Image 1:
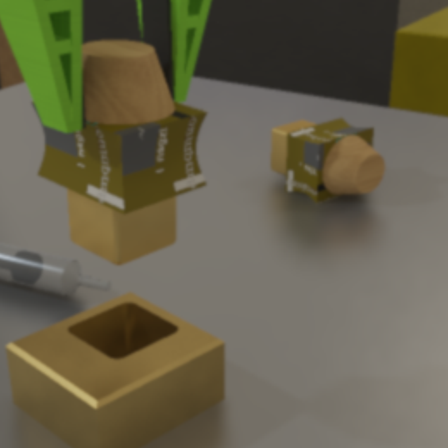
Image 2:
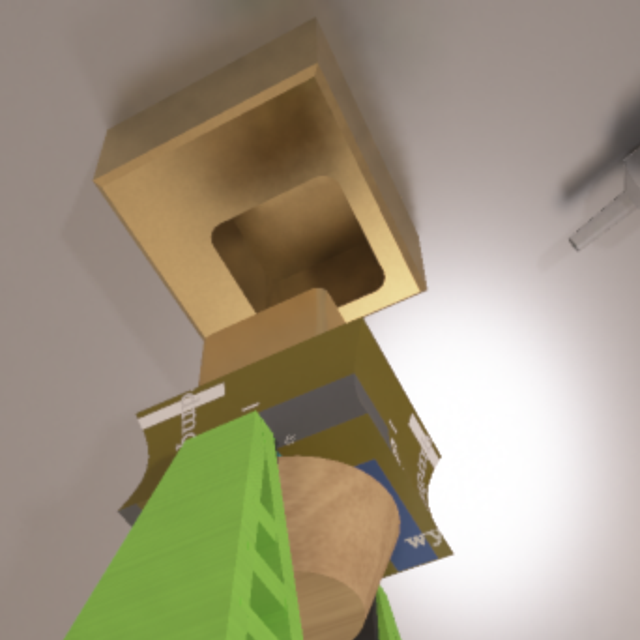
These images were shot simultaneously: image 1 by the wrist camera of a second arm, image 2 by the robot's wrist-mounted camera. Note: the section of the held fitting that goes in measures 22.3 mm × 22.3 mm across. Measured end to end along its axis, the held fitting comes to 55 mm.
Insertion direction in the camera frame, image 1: [0.00, 0.89, 0.46]
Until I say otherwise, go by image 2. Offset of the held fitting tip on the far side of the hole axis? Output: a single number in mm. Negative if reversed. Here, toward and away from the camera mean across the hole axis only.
1.5
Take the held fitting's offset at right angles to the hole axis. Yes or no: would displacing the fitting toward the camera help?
Yes
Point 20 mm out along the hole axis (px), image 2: (299, 321)
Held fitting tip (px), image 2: (293, 359)
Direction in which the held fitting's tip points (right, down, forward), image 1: [-0.02, 0.89, 0.46]
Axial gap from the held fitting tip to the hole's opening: 28.9 mm
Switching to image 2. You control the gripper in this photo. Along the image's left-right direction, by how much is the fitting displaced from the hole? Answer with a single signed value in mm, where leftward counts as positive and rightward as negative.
+1.1 mm
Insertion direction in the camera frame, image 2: [0.00, -0.72, 0.70]
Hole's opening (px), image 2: (299, 258)
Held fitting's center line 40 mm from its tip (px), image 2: (289, 536)
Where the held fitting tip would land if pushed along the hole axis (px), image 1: (129, 330)
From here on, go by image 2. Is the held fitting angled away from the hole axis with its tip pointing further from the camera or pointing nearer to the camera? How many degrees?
Nearer, 1°
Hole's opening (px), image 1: (123, 329)
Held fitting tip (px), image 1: (123, 242)
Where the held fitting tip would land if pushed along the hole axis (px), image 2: (293, 266)
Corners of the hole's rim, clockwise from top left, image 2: (203, 231), (331, 169), (390, 285), (270, 337)
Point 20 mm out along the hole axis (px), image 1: (119, 269)
